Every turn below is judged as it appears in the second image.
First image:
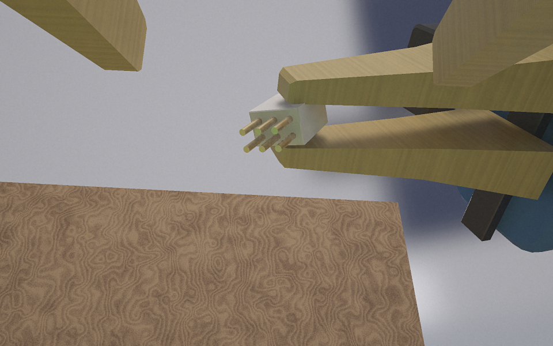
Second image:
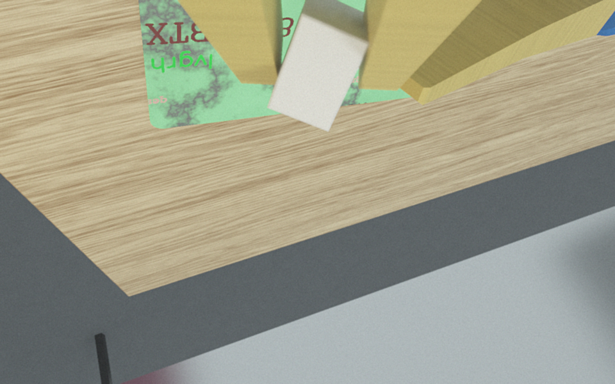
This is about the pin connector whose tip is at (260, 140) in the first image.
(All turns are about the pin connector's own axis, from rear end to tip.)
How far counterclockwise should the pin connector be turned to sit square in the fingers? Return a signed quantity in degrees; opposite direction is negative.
20

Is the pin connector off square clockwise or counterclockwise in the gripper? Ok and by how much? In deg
20° clockwise
